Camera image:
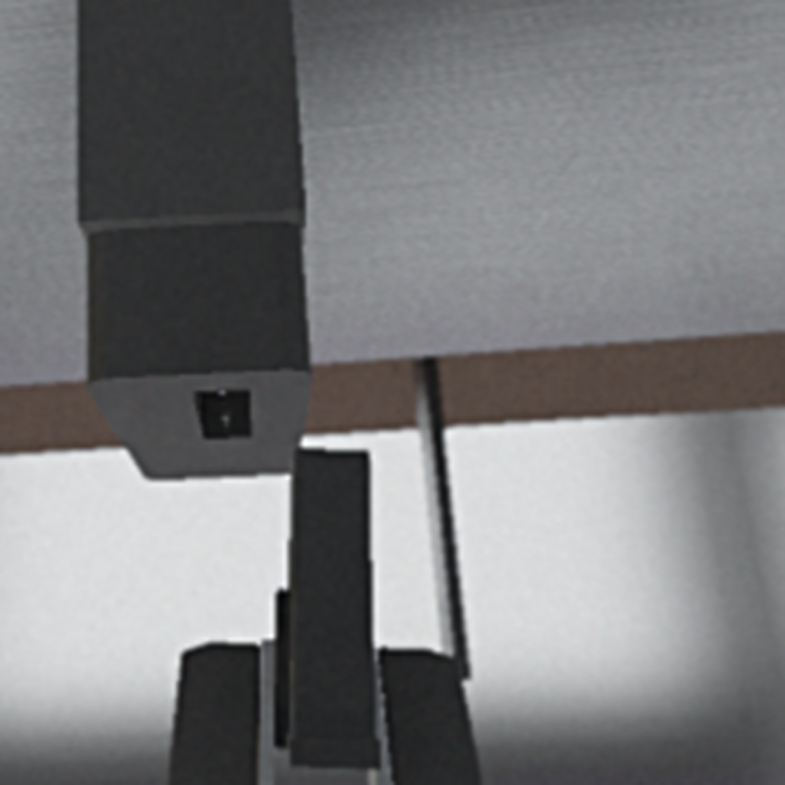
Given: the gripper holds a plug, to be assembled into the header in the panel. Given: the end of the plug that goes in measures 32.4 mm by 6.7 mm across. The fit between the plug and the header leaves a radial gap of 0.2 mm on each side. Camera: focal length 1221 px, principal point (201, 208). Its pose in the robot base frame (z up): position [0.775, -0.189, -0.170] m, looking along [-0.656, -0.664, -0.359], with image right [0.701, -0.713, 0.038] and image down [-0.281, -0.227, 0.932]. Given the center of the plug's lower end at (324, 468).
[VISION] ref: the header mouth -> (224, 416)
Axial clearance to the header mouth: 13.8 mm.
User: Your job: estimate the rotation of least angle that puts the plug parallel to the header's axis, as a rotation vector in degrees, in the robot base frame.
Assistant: [1, 4, 0]

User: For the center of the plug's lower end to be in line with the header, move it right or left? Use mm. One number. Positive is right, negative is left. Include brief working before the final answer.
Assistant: Leading end at (324, 468), header at (224, 416)
Gap along the axis ≈ 13.8 mm
Pushed straight in, it lands at (314, 333)
Its miss has a component of 93.0 px right
Scale that way ≈ 8.47 px/mm
Offset = 93.0 / 8.47 = 11.0 mm
=> -11.0

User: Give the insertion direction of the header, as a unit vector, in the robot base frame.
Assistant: [0.00, 0.00, -1.00]

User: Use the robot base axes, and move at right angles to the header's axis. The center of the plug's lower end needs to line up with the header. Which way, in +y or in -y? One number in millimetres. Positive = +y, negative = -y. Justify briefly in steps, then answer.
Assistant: Move right ≈ -11.0 mm, along [0.74, -0.67, 0.00]
Move away from the camera ≈ 40.4 mm, along [-0.67, -0.74, 0.00]
y: -11.0 × -0.67 + 40.4 × -0.74 = -22.5 mm
=> -22.5

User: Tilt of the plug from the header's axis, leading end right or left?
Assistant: Right

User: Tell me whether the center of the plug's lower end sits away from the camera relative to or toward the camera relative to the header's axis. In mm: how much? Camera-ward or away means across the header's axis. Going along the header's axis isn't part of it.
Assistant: Toward, 40.4 mm

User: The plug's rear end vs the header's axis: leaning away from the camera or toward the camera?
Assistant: Away

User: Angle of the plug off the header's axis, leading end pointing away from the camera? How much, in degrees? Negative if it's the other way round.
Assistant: -2
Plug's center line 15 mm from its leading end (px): (325, 629)
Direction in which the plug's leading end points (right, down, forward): [0.03, -0.95, 0.32]
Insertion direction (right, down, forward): [-0.04, -0.93, 0.36]
